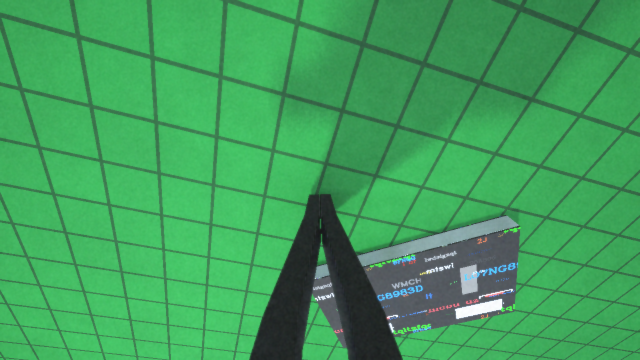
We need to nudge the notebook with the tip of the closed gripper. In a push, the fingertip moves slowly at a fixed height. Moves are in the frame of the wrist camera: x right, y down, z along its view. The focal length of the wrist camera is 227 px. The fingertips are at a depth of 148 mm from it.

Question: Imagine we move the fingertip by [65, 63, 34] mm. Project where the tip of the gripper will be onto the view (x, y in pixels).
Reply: [400, 280]

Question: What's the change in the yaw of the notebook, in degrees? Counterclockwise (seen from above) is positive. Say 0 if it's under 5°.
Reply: 0
